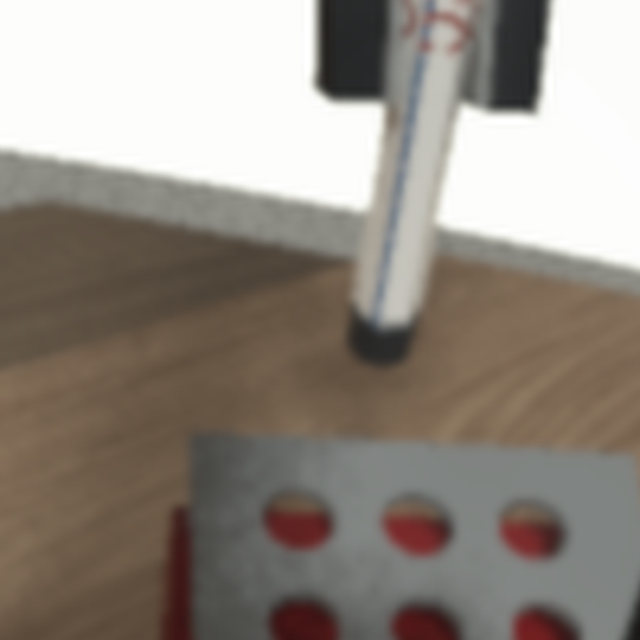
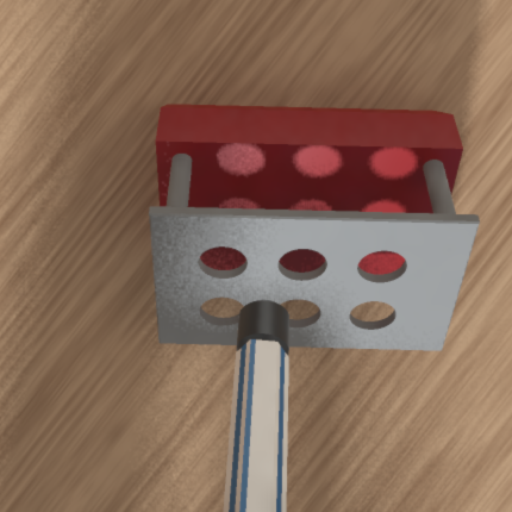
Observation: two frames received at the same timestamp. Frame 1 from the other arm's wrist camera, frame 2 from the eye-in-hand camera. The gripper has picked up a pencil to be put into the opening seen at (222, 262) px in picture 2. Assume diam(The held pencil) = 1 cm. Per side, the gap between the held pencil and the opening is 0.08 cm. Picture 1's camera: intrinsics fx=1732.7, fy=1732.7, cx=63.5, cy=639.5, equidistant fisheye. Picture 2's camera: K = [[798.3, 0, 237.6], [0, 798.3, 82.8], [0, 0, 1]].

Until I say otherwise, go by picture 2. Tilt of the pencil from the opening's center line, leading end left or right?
Right

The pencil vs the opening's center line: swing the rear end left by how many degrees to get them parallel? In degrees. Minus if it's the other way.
-3

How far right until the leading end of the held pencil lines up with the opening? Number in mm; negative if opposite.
-9.1

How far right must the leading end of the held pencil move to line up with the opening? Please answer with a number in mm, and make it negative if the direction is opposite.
-9.1

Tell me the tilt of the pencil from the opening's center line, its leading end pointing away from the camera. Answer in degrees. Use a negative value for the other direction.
+3

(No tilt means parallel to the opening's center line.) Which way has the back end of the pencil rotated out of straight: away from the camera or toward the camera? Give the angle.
Toward the camera, 3°

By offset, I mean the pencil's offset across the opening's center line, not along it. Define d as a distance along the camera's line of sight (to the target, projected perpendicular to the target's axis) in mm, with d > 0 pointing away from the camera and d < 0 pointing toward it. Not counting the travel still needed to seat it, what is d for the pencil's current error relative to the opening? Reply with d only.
-14.9

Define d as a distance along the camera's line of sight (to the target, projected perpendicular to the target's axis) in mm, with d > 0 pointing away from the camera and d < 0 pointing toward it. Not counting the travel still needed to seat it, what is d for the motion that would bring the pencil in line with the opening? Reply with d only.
14.9
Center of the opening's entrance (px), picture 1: [299, 519]
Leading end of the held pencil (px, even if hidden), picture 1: [378, 346]
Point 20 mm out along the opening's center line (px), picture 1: [319, 444]
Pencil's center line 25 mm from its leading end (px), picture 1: [401, 226]
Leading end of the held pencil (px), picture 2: [264, 313]
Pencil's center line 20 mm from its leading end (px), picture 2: [260, 403]
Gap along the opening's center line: 24.6 mm
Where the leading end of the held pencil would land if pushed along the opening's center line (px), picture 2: [263, 220]
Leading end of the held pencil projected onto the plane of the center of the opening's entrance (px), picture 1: [350, 442]

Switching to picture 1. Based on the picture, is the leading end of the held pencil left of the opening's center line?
No

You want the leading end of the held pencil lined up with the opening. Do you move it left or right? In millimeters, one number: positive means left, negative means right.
+4.4
